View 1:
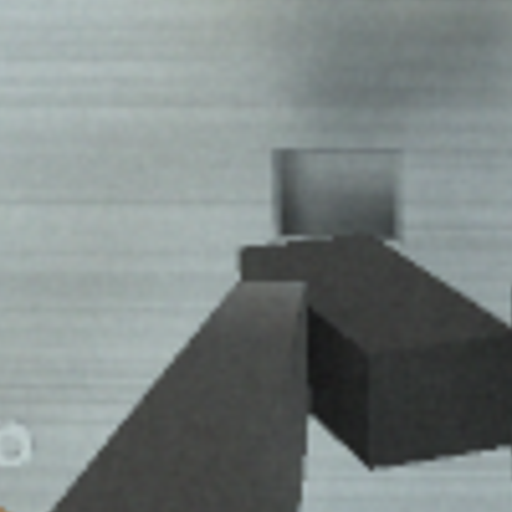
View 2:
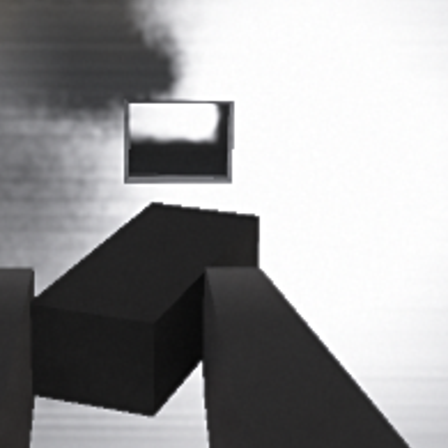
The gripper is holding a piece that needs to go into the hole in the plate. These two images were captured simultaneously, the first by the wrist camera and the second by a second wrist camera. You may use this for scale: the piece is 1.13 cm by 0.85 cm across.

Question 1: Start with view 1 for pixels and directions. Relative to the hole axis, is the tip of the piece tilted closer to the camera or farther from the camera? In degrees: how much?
farther, 6°
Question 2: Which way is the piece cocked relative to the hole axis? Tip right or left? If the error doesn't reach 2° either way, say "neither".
left
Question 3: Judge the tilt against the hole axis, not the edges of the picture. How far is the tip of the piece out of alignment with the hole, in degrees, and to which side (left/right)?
22 degrees, left
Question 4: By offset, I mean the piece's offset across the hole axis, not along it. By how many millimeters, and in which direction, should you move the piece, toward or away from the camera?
2.0 mm away from the camera
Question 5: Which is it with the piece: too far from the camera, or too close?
Too close to the camera, 2.0 mm.
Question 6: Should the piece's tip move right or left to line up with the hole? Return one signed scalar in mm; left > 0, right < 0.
-1.7
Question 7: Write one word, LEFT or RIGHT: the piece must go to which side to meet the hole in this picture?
RIGHT
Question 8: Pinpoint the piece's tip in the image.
(305, 289)
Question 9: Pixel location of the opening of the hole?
(338, 198)
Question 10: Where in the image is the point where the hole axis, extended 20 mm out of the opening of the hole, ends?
(329, 261)
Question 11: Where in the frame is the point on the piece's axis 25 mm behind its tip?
(424, 384)
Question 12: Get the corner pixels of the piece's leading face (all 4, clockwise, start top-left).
(238, 247), (368, 232), (370, 329), (242, 347)
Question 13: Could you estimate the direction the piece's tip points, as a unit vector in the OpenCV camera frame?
[-0.38, -0.25, 0.89]
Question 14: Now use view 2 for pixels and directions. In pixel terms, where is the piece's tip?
(205, 248)
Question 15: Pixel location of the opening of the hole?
(179, 142)
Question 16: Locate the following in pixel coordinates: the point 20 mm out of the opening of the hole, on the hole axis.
(185, 187)
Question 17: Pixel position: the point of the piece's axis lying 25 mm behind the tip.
(106, 344)
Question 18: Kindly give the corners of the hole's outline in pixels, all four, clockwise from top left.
(129, 104), (229, 105), (227, 178), (128, 178)
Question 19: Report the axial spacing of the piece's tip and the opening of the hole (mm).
34.1 mm
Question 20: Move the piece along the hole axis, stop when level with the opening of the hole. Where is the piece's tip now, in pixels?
(190, 159)
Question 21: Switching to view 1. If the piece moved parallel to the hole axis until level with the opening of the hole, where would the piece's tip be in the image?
(324, 177)
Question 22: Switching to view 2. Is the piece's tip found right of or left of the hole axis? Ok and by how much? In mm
right, 1.4 mm
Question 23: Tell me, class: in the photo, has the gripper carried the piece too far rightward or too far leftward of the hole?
It has carried it too far rightward.
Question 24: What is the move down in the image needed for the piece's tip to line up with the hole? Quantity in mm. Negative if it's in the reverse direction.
-2.2
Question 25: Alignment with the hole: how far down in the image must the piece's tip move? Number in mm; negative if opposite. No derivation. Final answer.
-2.2
